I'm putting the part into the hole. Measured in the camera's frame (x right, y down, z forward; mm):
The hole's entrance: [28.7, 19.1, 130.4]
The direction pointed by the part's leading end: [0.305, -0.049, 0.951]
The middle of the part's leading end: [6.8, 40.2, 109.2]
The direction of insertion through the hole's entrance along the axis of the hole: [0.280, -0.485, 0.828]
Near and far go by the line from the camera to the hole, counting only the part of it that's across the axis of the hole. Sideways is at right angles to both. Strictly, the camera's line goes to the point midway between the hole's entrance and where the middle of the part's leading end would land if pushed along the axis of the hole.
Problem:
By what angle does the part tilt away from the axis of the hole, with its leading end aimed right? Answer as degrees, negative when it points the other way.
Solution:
5
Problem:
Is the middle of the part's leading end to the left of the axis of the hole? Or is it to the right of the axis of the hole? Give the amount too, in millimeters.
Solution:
Left, 12.1 mm
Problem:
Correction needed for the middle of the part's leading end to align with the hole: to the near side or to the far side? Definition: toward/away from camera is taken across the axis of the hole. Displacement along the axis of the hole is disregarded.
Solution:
Near side
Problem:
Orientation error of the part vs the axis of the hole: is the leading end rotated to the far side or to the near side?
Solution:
Far side
